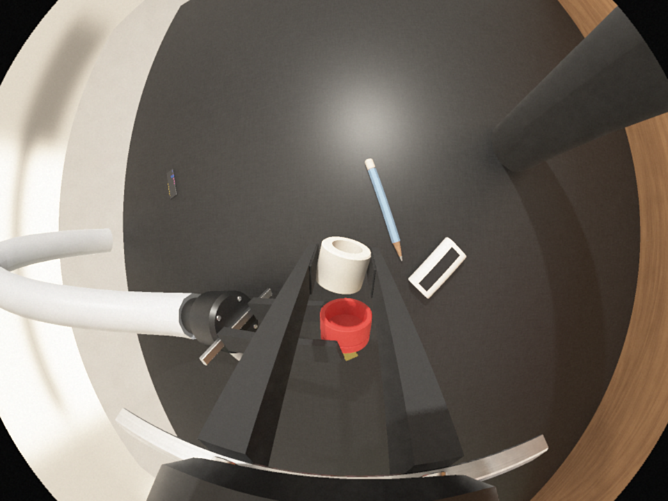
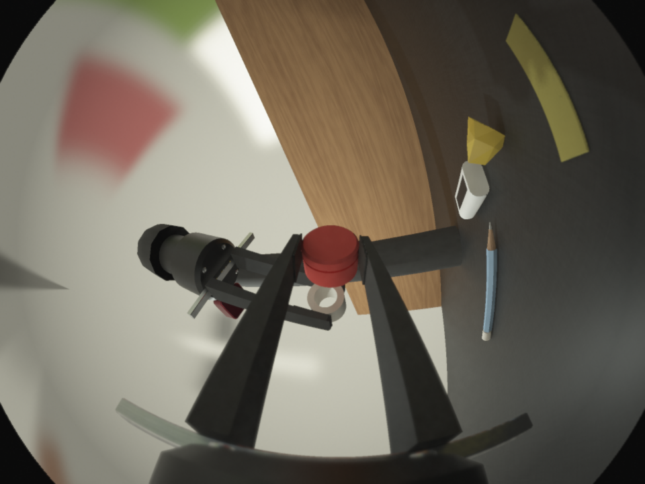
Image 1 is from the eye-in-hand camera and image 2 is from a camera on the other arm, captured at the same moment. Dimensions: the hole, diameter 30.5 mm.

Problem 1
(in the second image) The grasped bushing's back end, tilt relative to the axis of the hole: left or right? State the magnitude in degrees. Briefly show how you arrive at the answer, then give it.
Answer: Leading end at (325, 296)
20 mm back along its center line: (328, 305)
If it were straight, that would be at (326, 309)
The difference has a component of 2.6 px right
At about 1.15 px/mm, that's 2.6 / 1.15 = 2.3 mm
Its back end leans asin(2.3 / 20) = 7° that way, so its leading end points left
=> Right, 7 deg

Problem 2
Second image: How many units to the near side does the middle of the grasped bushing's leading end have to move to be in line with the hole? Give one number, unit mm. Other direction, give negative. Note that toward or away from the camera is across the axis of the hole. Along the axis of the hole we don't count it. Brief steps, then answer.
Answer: The second image: leading end at (325, 296), hole at (331, 266)
The first image: leading end at (338, 280), hole at (346, 313)
Let g be the gap along the axis, d the offset away from the second image's camera, and s the offset to the right in the second image
s ≈ -5.7 mm
In the second image it looks 23.4 mm out along the axis: 0.67 g - 0.74 d - 0.02 s = 23.4
In the first image it looks -5.8 mm across the axis (right is positive): 0.93 d + 0.37 s = -5.8
Solving: g = 30.4 mm, d = -4.0 mm
=> -4.0

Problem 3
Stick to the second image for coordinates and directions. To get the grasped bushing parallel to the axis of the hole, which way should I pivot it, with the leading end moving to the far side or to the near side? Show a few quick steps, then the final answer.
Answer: Leading end at (325, 296)
20 mm back along its center line: (328, 305)
If it were straight, that would be at (326, 309)
The difference has a component of 3.5 px to the far side
At about 0.97 px/mm, that's 3.5 / 0.97 = 3.6 mm
Its back end leans asin(3.6 / 20) = 10° that way, so its leading end points to the near side
=> Far side

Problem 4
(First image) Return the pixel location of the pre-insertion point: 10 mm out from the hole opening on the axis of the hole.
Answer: (346, 302)

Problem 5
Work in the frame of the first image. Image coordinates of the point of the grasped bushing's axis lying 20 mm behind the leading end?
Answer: (346, 251)

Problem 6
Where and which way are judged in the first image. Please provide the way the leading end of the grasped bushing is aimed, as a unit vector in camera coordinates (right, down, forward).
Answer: [-0.22, 0.89, 0.39]

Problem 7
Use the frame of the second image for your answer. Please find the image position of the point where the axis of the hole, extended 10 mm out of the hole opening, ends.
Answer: (331, 275)

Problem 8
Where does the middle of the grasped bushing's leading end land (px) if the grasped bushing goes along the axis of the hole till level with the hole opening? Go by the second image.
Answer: (323, 271)

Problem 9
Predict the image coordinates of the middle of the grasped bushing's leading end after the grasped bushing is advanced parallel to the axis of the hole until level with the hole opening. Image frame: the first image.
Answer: (337, 316)
